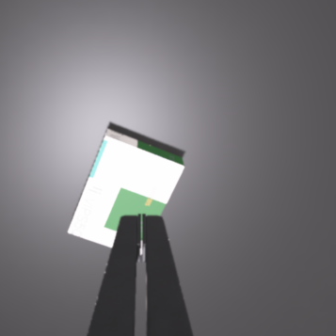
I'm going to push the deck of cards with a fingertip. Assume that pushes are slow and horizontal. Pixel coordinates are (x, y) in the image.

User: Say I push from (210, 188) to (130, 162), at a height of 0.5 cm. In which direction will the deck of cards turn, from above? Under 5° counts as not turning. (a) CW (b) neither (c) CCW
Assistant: c
